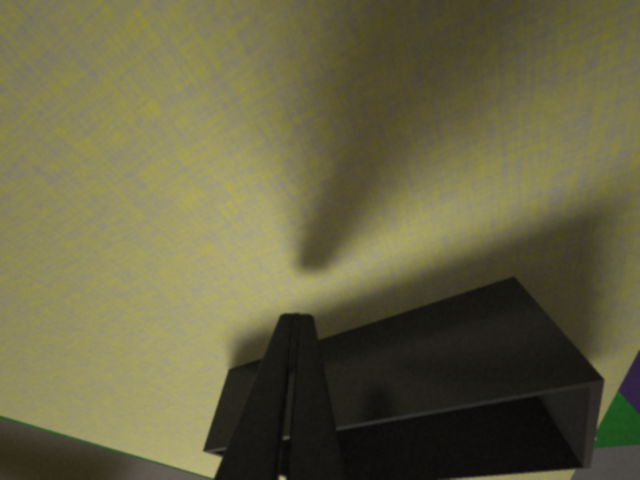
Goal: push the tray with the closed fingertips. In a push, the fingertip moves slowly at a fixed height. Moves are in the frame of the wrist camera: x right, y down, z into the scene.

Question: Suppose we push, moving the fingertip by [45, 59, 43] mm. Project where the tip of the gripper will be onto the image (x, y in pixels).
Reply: [369, 383]

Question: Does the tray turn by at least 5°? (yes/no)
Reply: no
